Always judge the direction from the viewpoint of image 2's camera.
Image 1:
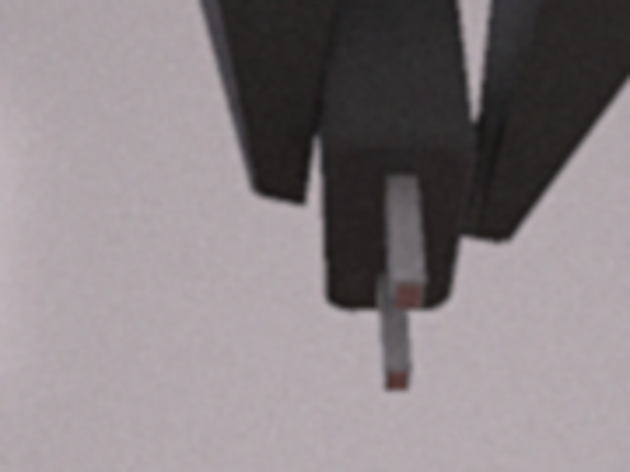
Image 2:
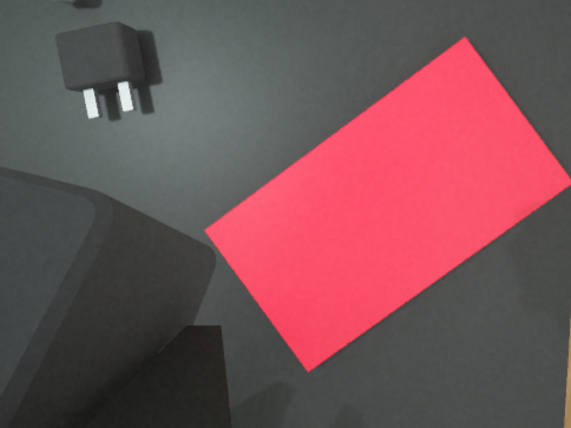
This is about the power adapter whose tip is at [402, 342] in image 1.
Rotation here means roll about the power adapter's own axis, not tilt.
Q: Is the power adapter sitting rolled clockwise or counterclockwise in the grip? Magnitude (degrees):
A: 14° clockwise

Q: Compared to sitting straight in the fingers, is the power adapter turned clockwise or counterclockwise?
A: clockwise

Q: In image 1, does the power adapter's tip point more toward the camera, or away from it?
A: toward

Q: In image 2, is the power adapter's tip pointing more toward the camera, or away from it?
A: away
